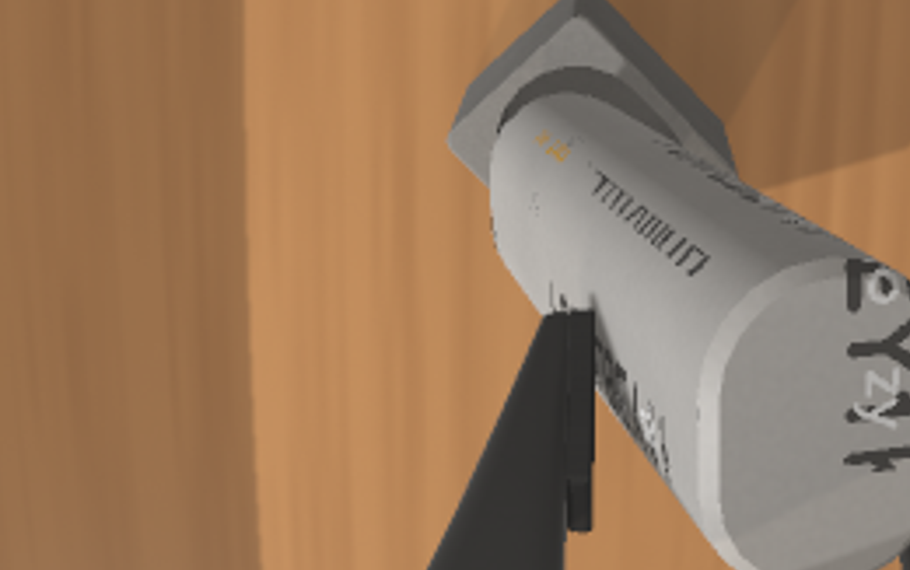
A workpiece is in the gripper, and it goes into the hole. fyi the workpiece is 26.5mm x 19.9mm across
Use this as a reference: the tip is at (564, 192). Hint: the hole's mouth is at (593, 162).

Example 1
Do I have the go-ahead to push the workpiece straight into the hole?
Not yet. Swing the workpiece's tail end 13° left and 6° away from the camera, pivoting on its tip. Turn it 43° counterclockwise, as seen from its tail end. Shift the workpiece 3.6 mm right and 2.1 mm towards the camera. Then guide it straight in.
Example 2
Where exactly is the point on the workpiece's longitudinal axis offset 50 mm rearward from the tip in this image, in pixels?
(666, 286)
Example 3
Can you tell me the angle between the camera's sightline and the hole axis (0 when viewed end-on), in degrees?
16°
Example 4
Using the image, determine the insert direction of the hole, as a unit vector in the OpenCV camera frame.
[-0.05, -0.20, 0.98]
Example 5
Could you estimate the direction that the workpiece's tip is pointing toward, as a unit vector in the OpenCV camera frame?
[-0.28, -0.10, 0.95]
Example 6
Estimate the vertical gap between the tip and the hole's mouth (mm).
7.7 mm
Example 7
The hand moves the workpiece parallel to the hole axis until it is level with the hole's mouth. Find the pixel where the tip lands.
(566, 175)
